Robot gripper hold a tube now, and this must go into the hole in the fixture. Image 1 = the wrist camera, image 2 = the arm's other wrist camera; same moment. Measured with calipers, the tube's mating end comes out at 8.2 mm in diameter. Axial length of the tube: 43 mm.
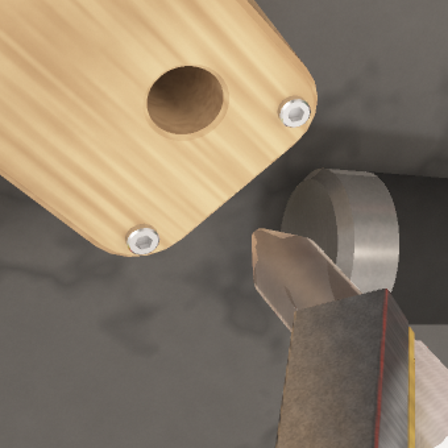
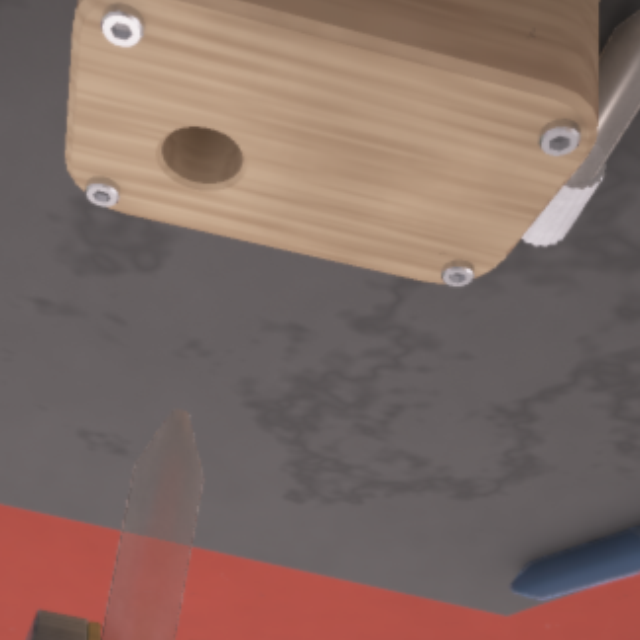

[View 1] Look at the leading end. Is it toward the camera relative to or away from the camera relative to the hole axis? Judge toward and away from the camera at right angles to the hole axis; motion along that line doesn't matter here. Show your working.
View 1: leading end at (259, 236), hole at (186, 103)
View 2: leading end at (180, 412), hole at (201, 160)
Let g be the gap along the axis, d the offset away from view 1's camera, and s the offset to the right in view 1
s ≈ -0.5 mm
In view 1 it looks 16.8 mm out along the axis: 0.52 g + 0.85 d = 16.8
In view 2 it looks 27.5 mm out along the axis: 0.78 g - 0.2 d + 0.6 s = 27.5
Solving: g = 35.2 mm, d = -1.8 mm
Answer: toward
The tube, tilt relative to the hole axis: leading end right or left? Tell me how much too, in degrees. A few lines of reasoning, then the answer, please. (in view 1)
Leading end at (259, 236)
30 mm back along its center line: (389, 385)
If it were straight, that would be at (358, 406)
The difference has a component of 38.0 px right
At about 10.46 px/mm, that's 38.0 / 10.46 = 3.6 mm
Its back end leans asin(3.6 / 30) = 7° that way, so its leading end points left
Answer: left, 7 degrees
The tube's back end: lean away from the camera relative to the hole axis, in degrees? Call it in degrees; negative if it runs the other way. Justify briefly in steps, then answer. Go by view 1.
If it were straight, the tube would be seen about 39° from end-on
It's seen about 39° from end-on
Its back end leans 39 - 39 = 0°
Answer: 0
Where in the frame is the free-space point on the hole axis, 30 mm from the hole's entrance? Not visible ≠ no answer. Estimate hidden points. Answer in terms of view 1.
(255, 220)
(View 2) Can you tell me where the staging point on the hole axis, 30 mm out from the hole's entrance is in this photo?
(169, 369)
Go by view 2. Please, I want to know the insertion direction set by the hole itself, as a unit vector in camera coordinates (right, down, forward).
[0.12, -0.95, 0.30]
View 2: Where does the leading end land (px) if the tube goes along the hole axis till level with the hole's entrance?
(216, 163)
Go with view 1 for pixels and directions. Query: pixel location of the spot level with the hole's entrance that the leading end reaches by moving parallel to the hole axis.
(177, 94)
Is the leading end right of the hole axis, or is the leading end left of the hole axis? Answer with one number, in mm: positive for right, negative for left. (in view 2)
+2.0
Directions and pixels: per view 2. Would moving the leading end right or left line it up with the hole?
left
